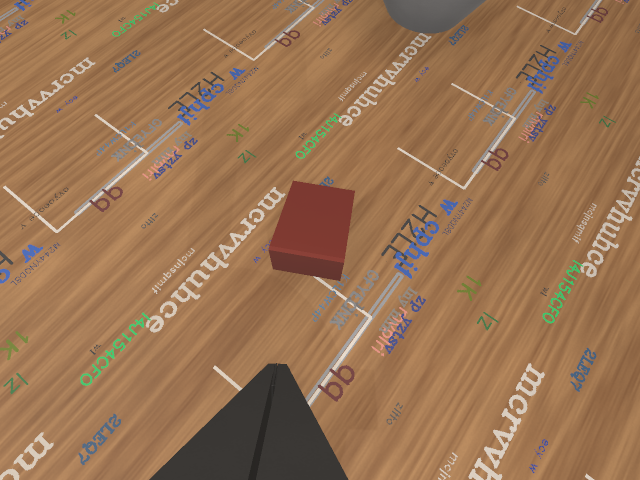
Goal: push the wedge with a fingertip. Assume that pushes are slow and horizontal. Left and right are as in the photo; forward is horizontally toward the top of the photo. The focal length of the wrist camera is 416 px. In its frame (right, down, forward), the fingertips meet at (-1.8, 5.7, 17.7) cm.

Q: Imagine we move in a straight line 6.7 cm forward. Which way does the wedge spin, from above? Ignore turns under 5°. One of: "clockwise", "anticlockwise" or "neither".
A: clockwise

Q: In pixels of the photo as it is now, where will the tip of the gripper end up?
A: (282, 231)

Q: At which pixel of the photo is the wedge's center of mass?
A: (313, 234)

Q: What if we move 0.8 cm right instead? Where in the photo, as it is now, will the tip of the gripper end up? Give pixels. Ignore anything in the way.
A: (297, 373)
